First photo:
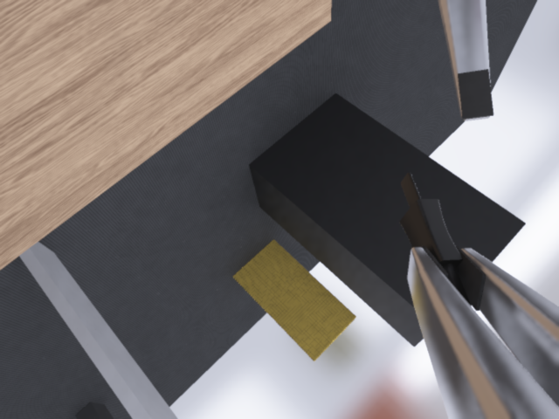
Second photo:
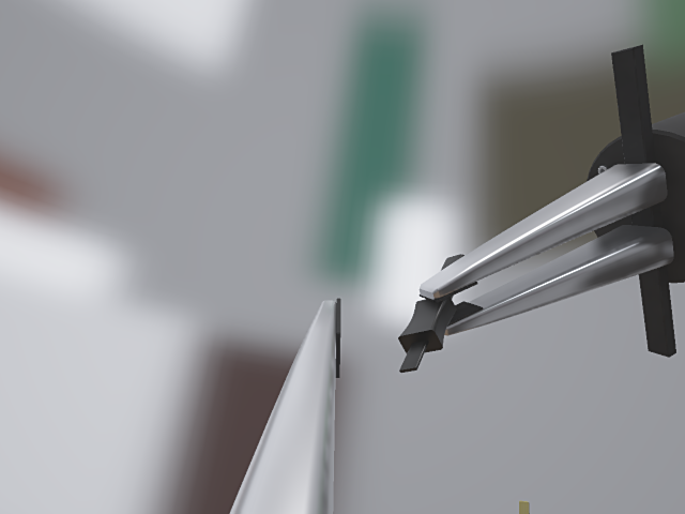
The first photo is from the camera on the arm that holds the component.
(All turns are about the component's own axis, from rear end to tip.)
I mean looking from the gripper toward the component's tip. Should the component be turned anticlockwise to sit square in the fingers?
Yes
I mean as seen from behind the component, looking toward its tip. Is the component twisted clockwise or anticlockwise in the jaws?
Clockwise
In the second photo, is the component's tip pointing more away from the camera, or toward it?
Toward
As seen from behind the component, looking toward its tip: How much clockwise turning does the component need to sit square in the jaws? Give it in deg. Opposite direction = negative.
-11
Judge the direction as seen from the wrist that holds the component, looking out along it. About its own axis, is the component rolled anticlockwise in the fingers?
No
